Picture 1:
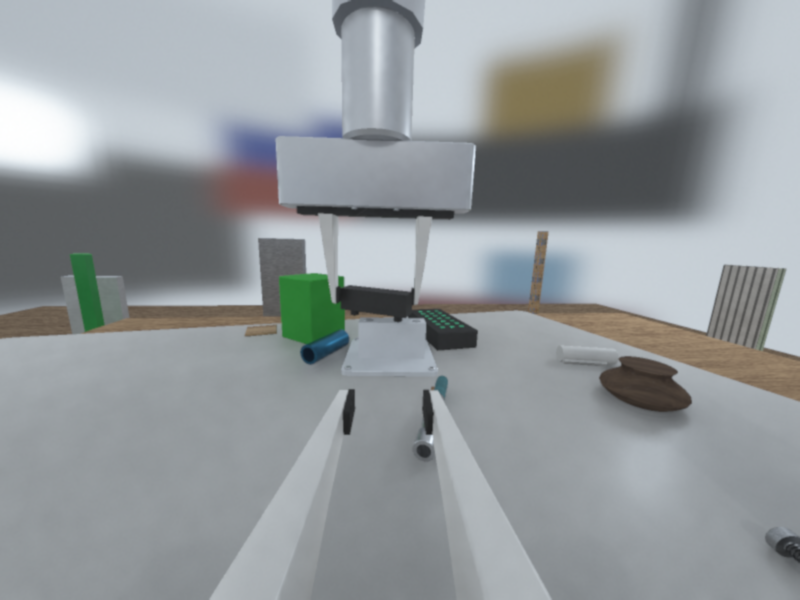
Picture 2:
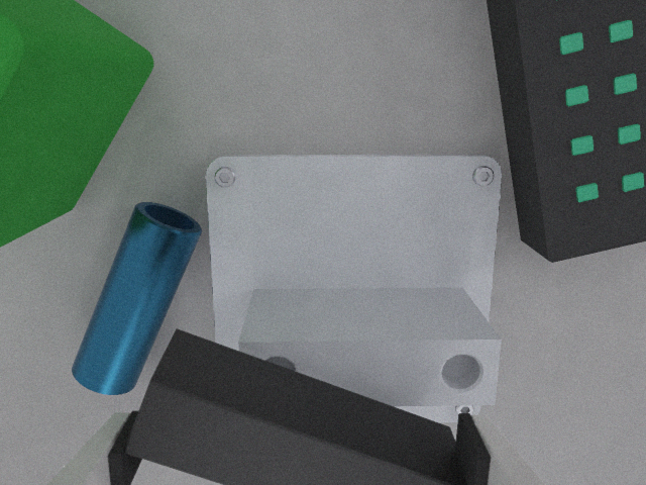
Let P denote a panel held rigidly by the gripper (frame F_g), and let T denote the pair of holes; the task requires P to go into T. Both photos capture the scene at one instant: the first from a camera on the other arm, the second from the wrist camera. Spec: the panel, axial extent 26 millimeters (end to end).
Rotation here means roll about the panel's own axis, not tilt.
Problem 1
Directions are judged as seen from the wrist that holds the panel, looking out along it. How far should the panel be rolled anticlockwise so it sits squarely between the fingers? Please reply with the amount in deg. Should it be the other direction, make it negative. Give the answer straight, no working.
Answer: 22
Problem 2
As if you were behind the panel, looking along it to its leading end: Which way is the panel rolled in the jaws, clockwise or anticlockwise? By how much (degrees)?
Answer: 22 deg clockwise
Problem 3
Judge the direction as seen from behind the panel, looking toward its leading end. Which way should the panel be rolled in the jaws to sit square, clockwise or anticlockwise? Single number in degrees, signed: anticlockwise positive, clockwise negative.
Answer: 22
